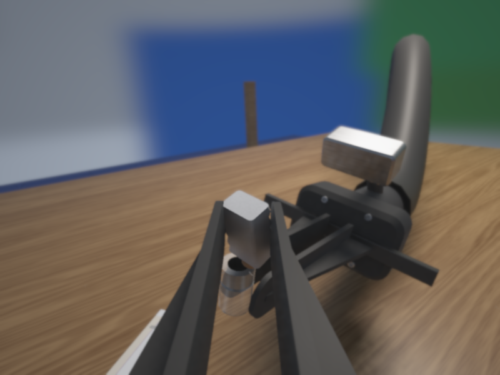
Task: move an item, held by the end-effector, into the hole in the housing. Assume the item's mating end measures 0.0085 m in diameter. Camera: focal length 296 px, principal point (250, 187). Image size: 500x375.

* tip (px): (252, 260)
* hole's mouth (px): (238, 263)
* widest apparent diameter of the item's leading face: 19 px
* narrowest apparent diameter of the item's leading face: 16 px
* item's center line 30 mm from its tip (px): (244, 206)
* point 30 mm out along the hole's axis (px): (243, 201)
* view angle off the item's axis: 38 degrees
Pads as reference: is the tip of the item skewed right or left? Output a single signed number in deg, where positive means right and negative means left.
6
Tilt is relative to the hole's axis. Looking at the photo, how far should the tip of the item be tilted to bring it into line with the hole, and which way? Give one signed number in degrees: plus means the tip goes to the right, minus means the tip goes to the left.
-9°
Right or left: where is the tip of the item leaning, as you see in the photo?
right
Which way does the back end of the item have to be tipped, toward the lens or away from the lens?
Away from the lens
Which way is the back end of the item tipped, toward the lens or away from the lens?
Toward the lens
